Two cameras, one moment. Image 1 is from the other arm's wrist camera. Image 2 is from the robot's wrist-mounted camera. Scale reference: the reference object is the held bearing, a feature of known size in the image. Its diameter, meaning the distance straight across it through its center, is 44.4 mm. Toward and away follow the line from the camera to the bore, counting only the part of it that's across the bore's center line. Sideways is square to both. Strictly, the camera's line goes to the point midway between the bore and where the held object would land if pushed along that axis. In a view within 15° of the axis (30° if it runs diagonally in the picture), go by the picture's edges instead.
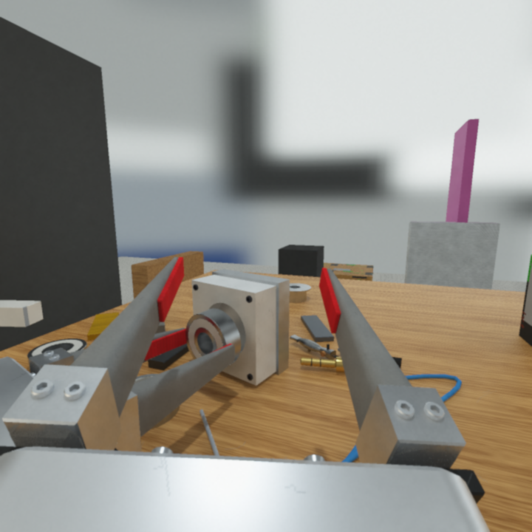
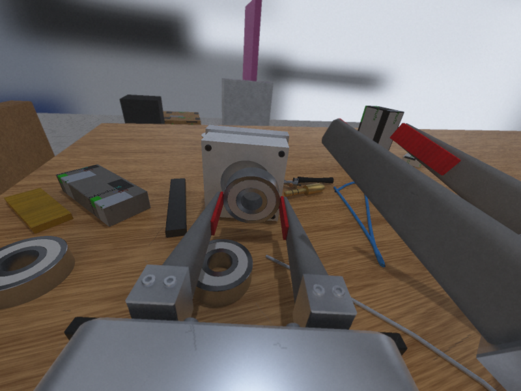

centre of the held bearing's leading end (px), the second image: [252, 191]
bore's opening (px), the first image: [224, 330]
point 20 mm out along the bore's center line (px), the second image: [244, 196]
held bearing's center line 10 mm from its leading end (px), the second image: [251, 198]
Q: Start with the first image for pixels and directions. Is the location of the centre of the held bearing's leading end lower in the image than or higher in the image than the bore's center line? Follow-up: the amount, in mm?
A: lower, 3.0 mm
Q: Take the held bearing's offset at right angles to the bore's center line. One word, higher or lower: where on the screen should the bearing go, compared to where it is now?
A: higher
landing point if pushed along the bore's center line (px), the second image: [252, 185]
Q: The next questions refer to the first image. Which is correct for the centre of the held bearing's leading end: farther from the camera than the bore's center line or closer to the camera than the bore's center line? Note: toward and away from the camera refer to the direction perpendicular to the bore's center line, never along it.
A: closer
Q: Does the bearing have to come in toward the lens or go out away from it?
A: out
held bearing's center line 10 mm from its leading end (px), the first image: [209, 341]
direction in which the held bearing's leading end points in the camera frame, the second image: [0.01, -0.53, 0.85]
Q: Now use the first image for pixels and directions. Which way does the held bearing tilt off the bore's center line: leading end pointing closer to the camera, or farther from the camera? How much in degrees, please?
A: closer, 1 deg
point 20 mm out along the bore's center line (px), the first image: [205, 338]
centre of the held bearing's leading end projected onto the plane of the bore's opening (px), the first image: [229, 331]
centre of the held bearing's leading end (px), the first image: [219, 336]
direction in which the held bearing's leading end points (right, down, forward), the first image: [0.60, -0.17, 0.78]
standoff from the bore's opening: 11.5 mm
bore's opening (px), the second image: [246, 184]
